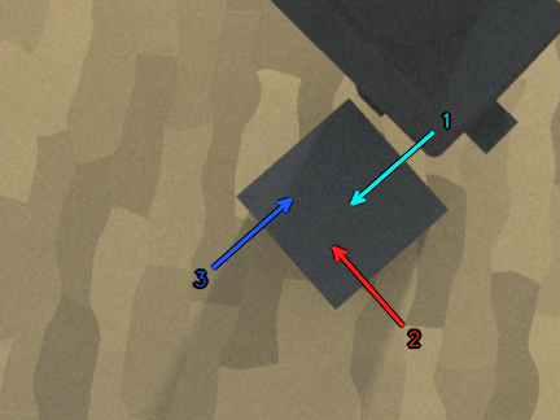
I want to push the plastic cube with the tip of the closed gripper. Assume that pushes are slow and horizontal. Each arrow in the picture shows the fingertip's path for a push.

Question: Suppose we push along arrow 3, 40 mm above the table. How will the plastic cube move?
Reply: It slides, and turns clockwise by about 15° (seen from above).
